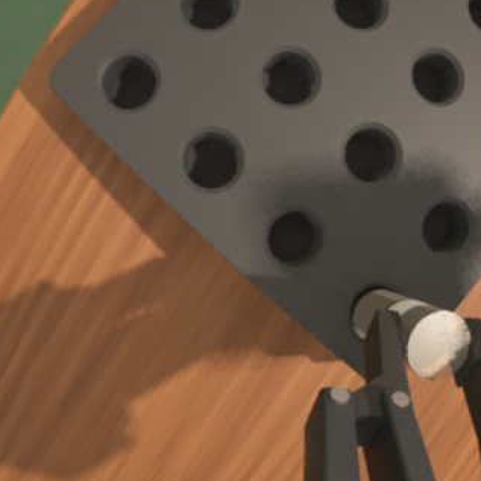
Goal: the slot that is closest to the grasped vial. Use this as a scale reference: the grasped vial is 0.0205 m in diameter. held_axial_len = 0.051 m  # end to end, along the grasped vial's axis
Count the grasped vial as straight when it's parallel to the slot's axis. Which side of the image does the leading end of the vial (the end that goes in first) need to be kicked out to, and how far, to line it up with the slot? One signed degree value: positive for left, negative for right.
-3°
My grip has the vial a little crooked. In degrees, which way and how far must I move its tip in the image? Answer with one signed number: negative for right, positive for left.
-3°
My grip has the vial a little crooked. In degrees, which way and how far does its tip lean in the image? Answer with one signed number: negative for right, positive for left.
3°
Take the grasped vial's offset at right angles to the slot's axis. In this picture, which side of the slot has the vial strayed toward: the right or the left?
It has strayed toward the left.
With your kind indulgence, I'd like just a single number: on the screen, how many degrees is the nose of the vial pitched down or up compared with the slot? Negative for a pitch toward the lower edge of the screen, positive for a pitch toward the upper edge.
-2°
